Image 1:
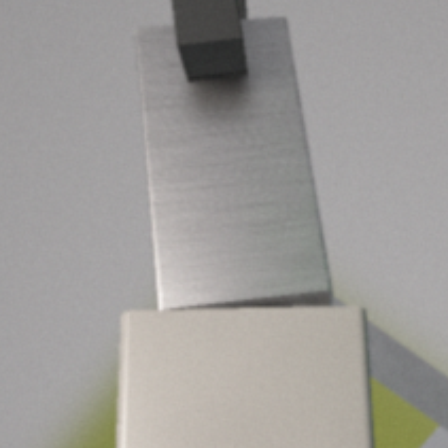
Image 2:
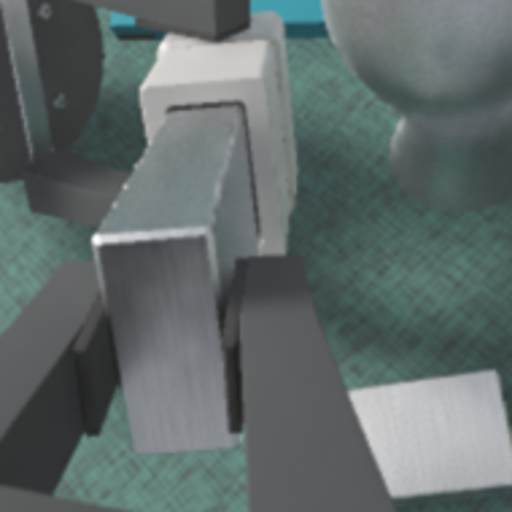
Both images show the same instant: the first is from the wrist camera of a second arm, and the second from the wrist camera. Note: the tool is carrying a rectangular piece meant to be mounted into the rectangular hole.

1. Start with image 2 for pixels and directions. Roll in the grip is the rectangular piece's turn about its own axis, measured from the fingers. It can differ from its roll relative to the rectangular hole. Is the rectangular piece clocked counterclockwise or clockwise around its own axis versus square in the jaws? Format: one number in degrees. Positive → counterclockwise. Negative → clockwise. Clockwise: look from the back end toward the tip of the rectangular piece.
3
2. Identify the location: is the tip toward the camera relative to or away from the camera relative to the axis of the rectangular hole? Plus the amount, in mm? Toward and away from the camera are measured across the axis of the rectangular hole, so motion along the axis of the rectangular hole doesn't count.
Toward, 0.2 mm
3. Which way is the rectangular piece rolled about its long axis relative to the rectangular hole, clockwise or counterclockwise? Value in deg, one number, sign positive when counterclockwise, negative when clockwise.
0
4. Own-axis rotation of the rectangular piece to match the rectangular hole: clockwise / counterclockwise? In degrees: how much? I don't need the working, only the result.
0°
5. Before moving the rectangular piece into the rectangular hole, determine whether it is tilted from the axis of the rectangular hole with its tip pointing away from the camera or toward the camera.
Away
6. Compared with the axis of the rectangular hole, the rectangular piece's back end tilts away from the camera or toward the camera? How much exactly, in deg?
Toward, 7°
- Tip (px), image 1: [250, 321]
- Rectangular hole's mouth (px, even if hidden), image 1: [250, 335]
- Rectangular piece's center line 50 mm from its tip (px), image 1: [227, 141]
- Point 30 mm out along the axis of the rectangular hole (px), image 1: [249, 218]
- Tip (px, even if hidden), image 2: [214, 185]
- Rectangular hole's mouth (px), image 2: [215, 180]
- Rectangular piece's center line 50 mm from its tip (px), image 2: [191, 269]
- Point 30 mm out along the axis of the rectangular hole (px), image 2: [199, 237]
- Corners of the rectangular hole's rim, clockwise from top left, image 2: [164, 106], [245, 99], [263, 248], [189, 253]
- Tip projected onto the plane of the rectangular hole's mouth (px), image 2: [216, 179]
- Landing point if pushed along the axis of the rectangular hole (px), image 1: [250, 335]
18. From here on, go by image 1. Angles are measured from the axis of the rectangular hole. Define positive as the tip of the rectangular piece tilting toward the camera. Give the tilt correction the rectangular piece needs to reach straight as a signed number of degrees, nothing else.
-3
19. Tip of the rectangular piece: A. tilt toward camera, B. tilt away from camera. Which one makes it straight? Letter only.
B
